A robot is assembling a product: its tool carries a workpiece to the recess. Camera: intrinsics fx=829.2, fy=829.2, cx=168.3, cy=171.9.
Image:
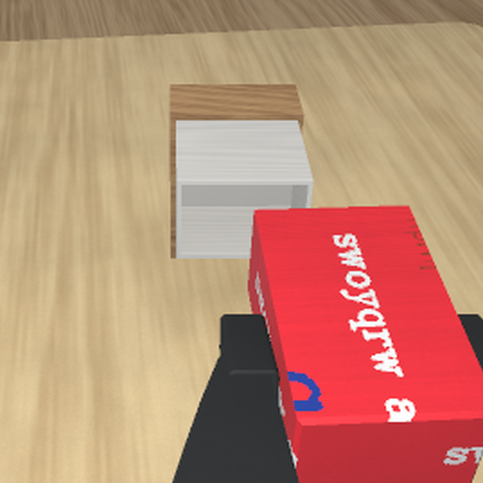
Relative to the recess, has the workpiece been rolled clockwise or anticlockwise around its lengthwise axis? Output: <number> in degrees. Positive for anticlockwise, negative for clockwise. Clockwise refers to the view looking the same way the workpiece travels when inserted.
-0.2
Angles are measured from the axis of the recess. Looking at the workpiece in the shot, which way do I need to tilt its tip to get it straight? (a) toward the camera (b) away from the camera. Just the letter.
b
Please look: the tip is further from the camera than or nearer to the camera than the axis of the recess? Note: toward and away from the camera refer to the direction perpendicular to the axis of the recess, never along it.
Nearer
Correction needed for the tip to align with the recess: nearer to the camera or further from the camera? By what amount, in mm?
21 mm further
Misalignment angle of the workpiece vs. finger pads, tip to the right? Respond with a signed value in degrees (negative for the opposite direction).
-2.8
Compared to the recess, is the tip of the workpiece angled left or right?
Left.
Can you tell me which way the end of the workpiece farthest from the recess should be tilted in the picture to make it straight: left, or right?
Left
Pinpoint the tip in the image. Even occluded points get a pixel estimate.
x=324, y=245
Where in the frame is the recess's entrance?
x=242, y=221
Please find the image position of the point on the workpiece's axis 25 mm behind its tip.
x=346, y=318
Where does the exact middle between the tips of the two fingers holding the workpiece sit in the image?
x=349, y=333
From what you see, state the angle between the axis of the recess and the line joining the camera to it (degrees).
36.7
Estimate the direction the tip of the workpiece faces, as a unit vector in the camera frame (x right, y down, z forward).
[-0.05, -0.60, 0.80]
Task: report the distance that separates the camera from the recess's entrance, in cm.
26.1 cm
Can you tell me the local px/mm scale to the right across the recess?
3.2
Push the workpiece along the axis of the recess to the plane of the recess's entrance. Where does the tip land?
x=301, y=153
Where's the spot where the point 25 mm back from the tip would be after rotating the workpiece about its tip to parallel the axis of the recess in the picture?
x=341, y=313
